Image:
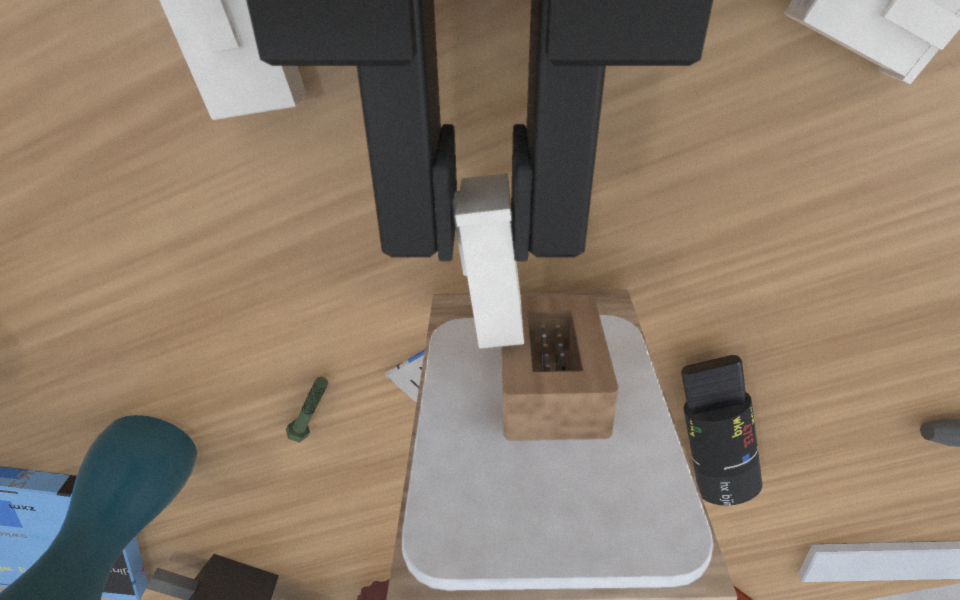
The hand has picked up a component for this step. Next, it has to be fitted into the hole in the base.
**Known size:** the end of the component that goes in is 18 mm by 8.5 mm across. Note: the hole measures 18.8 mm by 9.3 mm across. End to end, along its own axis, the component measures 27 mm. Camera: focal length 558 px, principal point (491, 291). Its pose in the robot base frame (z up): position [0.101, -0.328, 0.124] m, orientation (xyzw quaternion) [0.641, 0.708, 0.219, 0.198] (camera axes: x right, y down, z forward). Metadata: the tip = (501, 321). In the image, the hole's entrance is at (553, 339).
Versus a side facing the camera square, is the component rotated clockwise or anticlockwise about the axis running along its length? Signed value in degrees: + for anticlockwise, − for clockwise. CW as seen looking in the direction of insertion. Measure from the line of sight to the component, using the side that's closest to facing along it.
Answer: -4

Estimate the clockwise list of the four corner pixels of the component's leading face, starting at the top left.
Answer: (481, 301), (520, 297), (524, 345), (479, 349)

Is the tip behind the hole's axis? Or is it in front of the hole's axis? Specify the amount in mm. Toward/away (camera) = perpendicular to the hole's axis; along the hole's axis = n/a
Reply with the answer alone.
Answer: 3.7 mm behind

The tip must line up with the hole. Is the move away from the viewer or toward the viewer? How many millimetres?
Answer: 3.7 mm toward

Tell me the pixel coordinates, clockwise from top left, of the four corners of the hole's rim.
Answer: (527, 311), (571, 310), (583, 371), (532, 372)

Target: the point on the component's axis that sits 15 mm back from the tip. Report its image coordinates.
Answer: (492, 255)

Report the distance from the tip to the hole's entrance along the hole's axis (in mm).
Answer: 1.3

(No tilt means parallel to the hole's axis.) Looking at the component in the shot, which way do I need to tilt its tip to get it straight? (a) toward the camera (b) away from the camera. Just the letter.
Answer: b

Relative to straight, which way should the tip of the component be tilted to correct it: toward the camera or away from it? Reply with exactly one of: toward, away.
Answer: away

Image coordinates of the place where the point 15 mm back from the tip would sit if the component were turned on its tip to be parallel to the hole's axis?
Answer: (499, 257)

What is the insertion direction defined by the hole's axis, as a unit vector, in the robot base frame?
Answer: [0.99, 0.13, 0.00]

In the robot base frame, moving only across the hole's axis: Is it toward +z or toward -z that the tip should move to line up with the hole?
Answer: +z

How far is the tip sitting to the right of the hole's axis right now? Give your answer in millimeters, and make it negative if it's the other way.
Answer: -10.4

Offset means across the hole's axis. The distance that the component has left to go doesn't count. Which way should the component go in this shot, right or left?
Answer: It should go right.

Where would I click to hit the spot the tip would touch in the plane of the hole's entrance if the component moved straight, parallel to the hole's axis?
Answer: (501, 326)

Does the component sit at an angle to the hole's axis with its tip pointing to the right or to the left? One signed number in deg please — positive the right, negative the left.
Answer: 6

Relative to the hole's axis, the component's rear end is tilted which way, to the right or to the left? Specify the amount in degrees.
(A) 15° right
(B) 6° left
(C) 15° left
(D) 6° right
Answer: B

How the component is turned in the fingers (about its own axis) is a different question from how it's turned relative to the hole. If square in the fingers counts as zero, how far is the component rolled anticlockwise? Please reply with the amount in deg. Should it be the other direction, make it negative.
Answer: 0

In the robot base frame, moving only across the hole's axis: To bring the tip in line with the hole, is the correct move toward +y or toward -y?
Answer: +y

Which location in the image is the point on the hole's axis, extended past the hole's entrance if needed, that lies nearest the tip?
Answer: (553, 333)

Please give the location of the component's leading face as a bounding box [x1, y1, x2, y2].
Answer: [479, 297, 524, 349]

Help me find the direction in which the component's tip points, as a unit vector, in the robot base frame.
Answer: [0.97, 0.22, 0.09]

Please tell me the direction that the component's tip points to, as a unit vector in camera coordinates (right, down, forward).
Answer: [0.12, 0.87, 0.48]

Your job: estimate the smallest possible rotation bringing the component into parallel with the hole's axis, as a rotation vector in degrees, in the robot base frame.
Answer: [-1, 5, -5]
